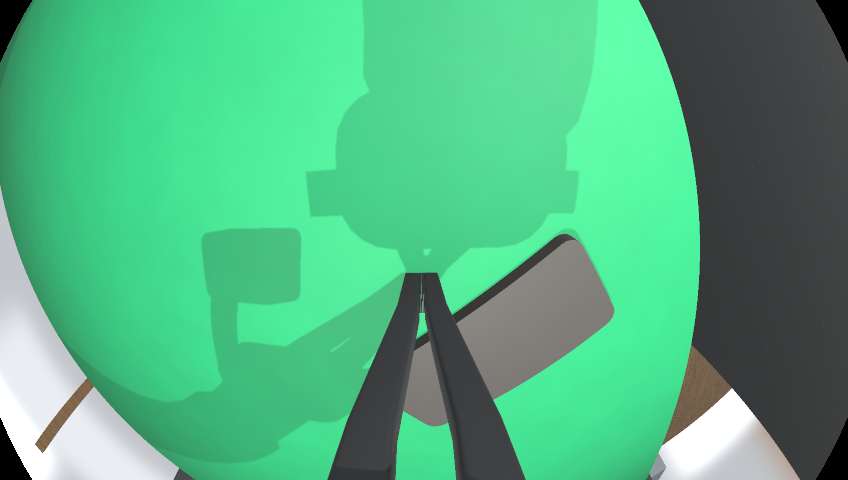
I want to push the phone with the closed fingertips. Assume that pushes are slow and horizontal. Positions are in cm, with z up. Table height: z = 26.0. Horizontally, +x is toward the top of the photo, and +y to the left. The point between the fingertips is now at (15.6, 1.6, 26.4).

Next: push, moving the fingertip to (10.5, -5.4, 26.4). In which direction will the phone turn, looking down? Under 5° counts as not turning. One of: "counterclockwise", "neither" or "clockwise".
clockwise
